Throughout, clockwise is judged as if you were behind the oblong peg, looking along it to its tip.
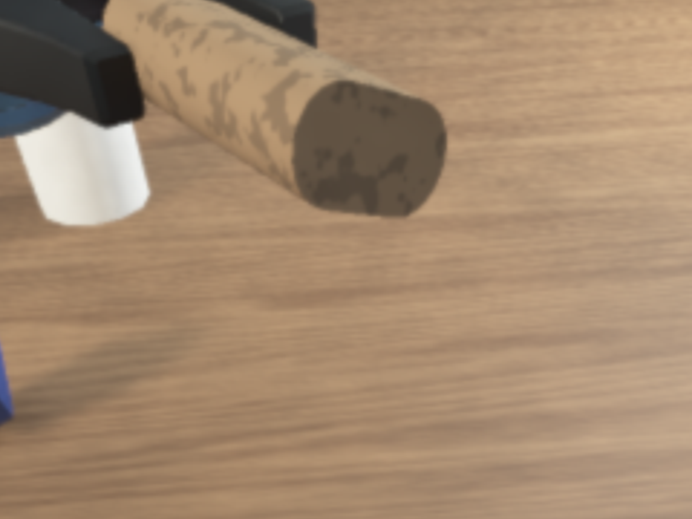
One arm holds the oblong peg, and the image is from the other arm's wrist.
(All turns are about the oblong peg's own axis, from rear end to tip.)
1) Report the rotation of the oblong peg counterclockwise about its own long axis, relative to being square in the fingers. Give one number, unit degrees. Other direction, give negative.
+19.5

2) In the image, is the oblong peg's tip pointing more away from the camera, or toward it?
toward
